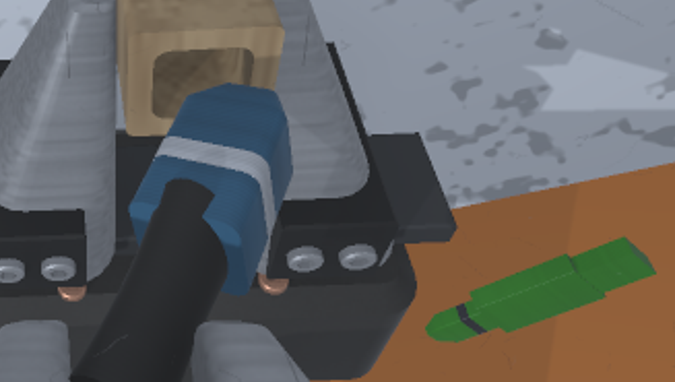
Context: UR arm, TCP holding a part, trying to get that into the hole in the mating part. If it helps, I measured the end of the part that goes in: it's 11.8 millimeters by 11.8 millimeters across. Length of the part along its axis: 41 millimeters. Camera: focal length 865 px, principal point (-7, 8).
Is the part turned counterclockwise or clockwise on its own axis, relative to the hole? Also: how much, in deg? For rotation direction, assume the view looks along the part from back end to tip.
Counterclockwise, 12°
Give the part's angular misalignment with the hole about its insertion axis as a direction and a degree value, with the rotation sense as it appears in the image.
anticlockwise 12 deg
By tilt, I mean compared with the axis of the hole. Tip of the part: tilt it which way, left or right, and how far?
28° to the left
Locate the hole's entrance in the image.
(201, 84)
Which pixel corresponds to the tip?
(251, 106)
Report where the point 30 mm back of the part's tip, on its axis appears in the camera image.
(157, 317)
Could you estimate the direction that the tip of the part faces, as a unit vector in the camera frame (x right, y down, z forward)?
[0.49, -0.61, 0.63]
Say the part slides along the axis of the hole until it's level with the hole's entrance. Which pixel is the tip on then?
(243, 78)
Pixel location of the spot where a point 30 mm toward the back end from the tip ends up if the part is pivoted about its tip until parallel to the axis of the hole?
(322, 346)
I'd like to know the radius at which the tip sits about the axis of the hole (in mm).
5.1 mm
